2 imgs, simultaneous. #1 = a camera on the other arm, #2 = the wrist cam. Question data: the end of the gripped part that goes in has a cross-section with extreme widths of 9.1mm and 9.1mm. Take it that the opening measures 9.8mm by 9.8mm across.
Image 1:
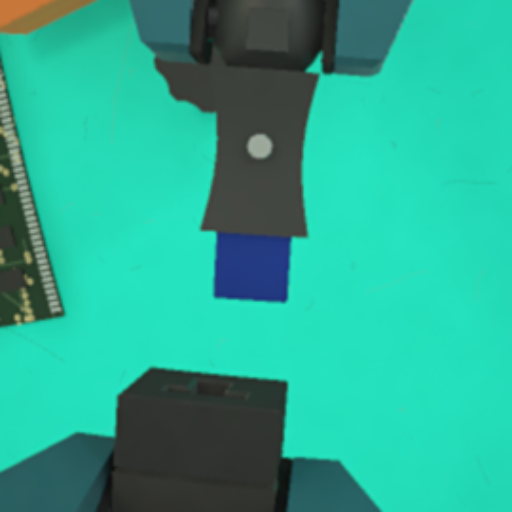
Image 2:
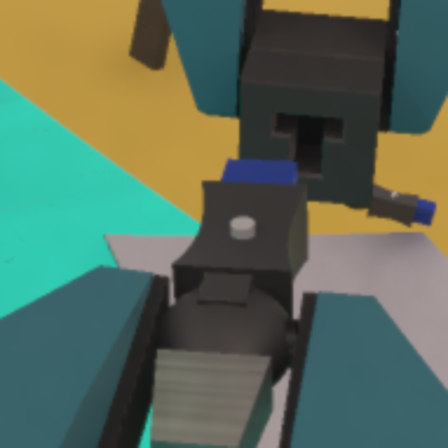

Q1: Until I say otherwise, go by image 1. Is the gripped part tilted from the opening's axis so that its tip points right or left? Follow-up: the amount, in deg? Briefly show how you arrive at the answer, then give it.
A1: Tip at [251, 293]
30 mm back along its center line: [267, 56]
If it were straight, that would be at [271, 59]
The difference has a component of 4.7 px left
At about 7.89 px/mm, that's 4.7 / 7.89 = 0.6 mm
Its tail end leans asin(0.6 / 30) = 1° that way, so its tip points right
Answer: Right, 1°

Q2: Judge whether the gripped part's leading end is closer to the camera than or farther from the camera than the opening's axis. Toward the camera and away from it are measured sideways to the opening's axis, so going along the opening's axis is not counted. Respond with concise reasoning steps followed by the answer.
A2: Image 1: tip at [251, 293], opening at [208, 386]
Image 2: tip at [263, 189], opening at [307, 146]
Let g be the gap along the axis, d the offset away from image 1's camera, and s the offset to the right in image 1
s ≈ 4.5 mm
In image 1 it looks 12.2 mm out along the axis: 0.98 g + 0.2 d = 12.2
In image 2 it looks 6.7 mm out along the axis: 0.54 g + 0.82 d + 0.17 s = 6.7
Solving: g = 12.7 mm, d = -1.1 mm
Answer: Closer

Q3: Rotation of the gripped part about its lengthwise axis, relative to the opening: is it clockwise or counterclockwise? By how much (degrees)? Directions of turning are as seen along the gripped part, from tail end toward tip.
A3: Counterclockwise, 4°

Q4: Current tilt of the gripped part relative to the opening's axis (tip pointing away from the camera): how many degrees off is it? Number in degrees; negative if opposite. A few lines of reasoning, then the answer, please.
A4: If it were straight, the gripped part would be seen about 84° from end-on
It's seen about 79° from end-on
Its tail end leans 84 - 79 = 5° closer to the camera, so its tip points farther from the camera
Answer: 5
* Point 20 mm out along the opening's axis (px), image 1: [220, 233]
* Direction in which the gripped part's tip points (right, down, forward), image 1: [-0.07, 1.00, 0.00]
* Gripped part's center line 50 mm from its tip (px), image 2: [201, 436]
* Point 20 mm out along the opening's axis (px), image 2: [291, 229]
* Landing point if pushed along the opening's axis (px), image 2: [275, 138]
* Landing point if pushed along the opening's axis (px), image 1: [243, 391]

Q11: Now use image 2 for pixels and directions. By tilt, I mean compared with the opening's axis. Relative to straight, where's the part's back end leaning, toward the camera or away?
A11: It's leaning toward the camera.

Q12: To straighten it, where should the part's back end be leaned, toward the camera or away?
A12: It should be leaned away from the camera.
